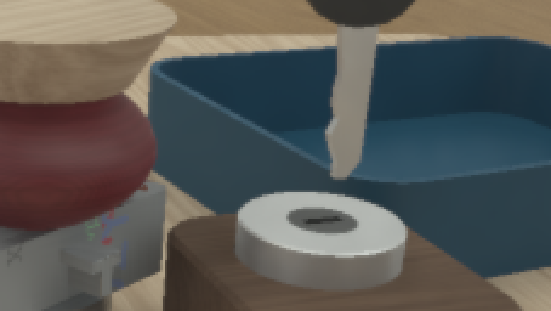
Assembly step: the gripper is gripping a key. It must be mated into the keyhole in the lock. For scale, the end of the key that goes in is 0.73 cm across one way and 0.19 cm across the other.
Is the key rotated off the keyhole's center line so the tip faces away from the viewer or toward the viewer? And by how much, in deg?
0 degrees
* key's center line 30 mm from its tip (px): [359, 11]
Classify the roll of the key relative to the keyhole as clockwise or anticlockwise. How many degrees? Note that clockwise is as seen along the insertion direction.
Can't tell exactly from this view: somewhere between 15 degrees clockwise and 14 degrees anticlockwise. A closer look or another angle would help.
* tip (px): [338, 176]
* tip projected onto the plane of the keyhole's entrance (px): [332, 221]
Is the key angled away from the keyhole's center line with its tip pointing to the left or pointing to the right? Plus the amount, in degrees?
0 degrees
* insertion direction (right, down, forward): [-0.06, 0.89, 0.46]
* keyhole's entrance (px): [322, 220]
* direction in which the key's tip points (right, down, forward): [-0.06, 0.89, 0.46]
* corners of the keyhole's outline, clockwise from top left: [301, 220], [337, 216], [343, 221], [307, 224]
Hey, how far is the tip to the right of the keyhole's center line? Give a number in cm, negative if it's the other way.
0.18
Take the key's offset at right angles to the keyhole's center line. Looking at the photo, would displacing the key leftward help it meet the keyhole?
Yes
